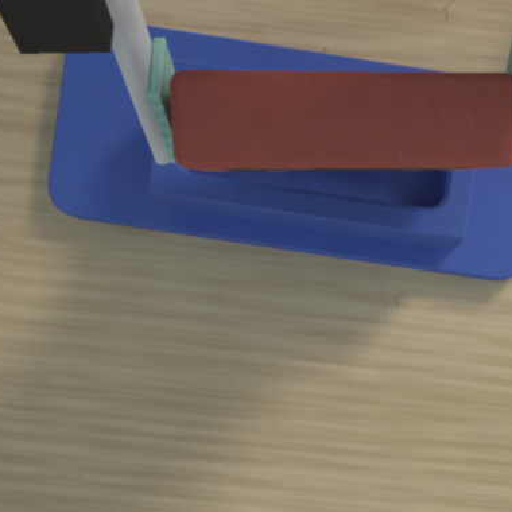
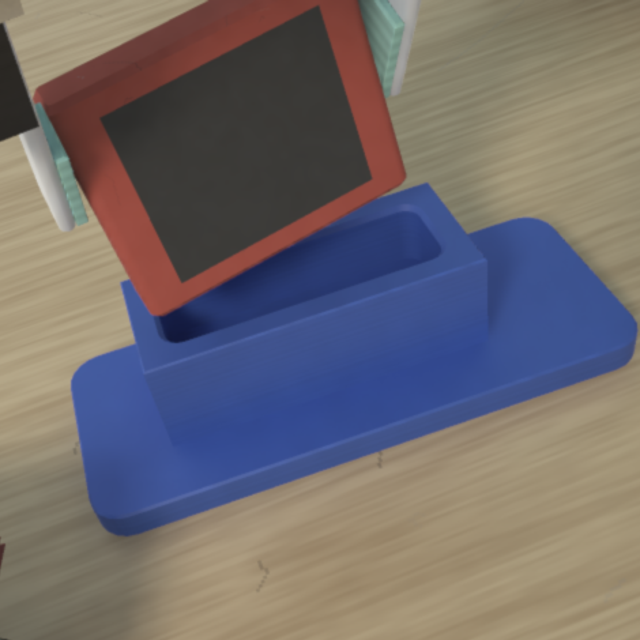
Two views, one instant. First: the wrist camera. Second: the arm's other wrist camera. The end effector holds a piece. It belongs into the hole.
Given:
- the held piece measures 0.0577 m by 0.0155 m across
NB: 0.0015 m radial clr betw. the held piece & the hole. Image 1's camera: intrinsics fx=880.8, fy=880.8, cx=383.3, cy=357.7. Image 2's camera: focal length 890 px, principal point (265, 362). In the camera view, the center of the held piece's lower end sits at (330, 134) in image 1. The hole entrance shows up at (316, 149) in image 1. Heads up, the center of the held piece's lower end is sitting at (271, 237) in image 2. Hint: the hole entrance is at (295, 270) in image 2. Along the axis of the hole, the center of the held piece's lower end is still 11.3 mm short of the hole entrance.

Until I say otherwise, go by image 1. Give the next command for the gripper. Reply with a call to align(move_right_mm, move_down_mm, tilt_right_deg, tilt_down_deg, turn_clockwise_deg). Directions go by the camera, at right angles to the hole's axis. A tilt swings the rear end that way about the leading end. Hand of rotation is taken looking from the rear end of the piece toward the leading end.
align(-3.7, 0.9, -6, -10, 9)

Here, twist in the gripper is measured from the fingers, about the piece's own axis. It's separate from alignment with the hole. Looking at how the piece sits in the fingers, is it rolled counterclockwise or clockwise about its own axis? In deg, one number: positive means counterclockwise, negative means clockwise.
-0.6
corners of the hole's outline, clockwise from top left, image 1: (188, 88), (454, 129), (442, 209), (177, 169)
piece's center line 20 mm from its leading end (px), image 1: (338, 128)
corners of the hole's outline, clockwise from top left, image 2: (150, 288), (412, 203), (447, 251), (166, 343)
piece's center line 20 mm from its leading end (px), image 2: (236, 150)
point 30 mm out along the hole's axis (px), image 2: (269, 149)
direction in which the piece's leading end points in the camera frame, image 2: [0.34, 0.73, 0.59]
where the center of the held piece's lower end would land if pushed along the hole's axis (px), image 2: (281, 279)
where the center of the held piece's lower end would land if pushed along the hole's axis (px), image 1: (332, 145)

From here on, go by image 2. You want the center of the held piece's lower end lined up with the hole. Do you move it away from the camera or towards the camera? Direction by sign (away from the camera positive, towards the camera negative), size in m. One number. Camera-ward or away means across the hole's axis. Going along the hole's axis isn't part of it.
0.002

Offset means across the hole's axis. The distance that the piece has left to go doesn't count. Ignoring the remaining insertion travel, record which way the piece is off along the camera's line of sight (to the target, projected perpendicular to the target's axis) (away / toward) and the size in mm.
Toward, 2 mm
